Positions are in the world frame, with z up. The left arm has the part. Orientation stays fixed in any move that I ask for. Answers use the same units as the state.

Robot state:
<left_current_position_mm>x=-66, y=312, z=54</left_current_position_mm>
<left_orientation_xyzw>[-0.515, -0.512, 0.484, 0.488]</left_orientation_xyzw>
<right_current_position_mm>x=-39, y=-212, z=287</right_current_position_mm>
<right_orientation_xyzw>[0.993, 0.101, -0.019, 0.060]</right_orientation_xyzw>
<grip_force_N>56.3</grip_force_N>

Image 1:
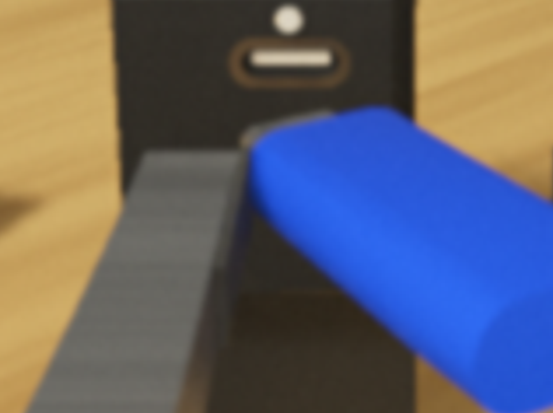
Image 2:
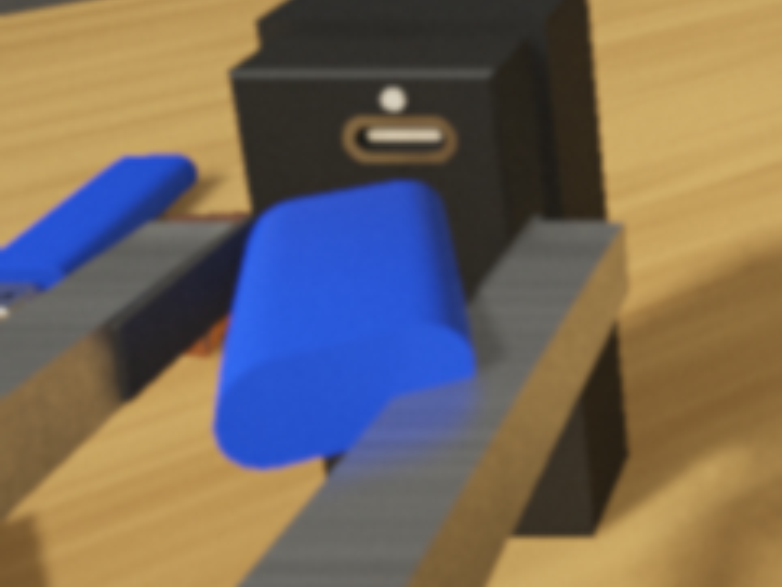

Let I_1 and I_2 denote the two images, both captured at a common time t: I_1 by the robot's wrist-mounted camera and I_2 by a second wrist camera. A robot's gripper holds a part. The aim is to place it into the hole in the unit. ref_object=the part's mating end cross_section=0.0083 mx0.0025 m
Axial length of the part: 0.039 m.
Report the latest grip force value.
56.3 N
